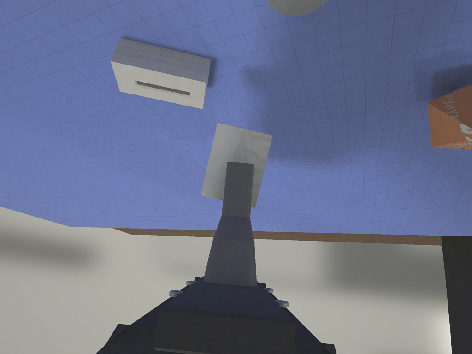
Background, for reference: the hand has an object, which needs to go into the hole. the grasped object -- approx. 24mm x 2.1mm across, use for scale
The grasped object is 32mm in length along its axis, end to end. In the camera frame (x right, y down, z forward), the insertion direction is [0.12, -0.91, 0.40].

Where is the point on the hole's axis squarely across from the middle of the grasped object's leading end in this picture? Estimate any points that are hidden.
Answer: (154, 120)
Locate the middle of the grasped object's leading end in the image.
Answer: (245, 128)
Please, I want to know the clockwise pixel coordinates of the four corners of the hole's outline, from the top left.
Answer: (136, 81), (189, 93), (189, 96), (136, 85)
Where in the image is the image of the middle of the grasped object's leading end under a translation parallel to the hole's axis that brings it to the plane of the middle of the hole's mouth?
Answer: (249, 96)
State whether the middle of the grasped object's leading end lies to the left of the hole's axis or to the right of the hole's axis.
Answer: right
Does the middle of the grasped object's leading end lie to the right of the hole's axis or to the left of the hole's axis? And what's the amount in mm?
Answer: right, 38 mm
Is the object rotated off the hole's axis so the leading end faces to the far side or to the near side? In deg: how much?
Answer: near side, 27°
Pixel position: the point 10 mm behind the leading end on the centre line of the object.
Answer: (239, 151)
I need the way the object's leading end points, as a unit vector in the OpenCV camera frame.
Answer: [0.23, -0.97, -0.05]
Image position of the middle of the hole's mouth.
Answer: (163, 89)
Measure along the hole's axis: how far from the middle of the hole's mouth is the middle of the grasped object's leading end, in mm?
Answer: 18 mm
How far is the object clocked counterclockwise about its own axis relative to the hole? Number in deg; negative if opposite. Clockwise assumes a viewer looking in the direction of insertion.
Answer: 8
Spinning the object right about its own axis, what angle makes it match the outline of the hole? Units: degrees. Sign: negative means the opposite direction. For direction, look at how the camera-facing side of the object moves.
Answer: 8
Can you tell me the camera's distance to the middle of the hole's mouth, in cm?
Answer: 13.6 cm
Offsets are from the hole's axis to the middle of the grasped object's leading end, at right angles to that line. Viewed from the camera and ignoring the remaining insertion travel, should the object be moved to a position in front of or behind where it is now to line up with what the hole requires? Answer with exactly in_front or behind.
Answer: behind
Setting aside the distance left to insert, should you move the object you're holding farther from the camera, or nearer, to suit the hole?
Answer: Farther
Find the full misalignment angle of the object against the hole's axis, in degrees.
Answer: 27°
